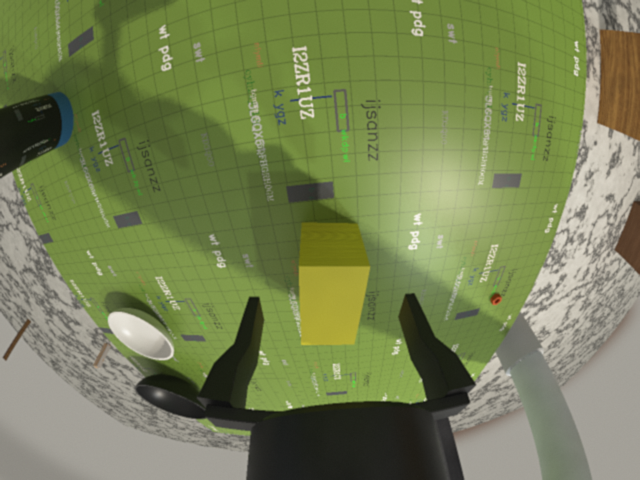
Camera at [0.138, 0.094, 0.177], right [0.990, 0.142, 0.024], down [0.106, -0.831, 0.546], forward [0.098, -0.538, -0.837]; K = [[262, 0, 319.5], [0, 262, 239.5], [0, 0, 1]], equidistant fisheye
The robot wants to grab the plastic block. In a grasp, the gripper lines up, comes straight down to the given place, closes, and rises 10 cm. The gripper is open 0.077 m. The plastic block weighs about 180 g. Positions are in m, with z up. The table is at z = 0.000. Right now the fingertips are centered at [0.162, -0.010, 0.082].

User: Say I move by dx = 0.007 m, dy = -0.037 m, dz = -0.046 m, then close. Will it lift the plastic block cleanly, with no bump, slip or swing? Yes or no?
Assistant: Yes

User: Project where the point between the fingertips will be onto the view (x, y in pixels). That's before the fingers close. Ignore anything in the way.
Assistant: [329, 296]

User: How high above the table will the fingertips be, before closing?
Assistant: 0.036 m

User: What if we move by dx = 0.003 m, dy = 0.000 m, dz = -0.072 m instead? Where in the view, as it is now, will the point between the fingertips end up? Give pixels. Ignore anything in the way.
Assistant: [331, 237]

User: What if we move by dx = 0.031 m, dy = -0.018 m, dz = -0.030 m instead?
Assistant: [369, 297]

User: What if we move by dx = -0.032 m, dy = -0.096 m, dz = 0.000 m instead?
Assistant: [271, 381]

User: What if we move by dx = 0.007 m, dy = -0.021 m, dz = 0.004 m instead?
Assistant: [339, 337]
